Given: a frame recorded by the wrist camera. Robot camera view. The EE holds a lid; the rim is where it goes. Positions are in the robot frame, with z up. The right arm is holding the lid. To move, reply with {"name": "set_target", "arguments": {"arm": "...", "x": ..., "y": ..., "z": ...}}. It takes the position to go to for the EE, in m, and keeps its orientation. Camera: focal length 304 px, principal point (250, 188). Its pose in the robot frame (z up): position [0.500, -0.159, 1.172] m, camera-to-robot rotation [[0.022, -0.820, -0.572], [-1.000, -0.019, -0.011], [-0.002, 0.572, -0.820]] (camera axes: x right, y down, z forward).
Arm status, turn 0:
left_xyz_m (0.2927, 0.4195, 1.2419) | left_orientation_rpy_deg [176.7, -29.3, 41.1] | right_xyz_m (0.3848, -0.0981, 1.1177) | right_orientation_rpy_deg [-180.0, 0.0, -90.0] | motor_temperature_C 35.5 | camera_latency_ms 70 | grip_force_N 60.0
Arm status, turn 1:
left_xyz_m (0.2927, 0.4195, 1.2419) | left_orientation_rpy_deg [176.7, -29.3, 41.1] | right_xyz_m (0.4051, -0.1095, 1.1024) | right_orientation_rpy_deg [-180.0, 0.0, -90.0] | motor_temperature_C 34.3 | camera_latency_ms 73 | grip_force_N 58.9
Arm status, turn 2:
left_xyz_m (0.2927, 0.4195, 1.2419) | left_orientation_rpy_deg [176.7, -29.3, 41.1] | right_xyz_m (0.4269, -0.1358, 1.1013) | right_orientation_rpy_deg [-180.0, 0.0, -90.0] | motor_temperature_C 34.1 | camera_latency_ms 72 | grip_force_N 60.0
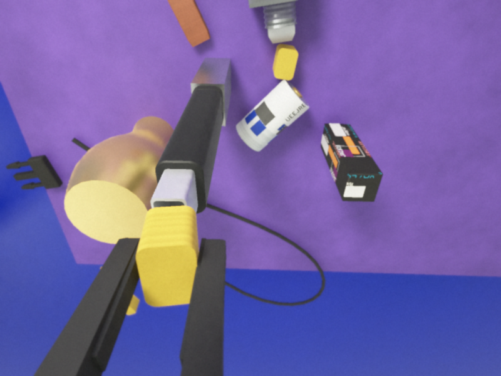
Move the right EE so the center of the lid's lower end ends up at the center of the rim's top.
{"name": "set_target", "arguments": {"arm": "right", "x": 0.4268, "y": -0.1333, "z": 1.0936}}
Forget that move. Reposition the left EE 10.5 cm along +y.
{"name": "set_target", "arguments": {"arm": "left", "x": 0.2927, "y": 0.5245, "z": 1.2419}}
